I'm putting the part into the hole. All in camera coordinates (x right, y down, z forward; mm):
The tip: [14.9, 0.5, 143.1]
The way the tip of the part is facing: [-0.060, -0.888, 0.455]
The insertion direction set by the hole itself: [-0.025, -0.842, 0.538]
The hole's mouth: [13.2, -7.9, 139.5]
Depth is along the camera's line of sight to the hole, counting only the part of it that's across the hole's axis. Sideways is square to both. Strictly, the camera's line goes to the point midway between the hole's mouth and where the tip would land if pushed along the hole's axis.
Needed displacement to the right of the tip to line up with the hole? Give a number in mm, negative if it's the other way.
-0.5
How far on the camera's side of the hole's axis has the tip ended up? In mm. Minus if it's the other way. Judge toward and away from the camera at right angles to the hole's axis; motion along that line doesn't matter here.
-7.6
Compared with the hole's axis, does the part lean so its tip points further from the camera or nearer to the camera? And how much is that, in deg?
6 degrees nearer
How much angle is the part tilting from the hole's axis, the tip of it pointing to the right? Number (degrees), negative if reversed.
-1
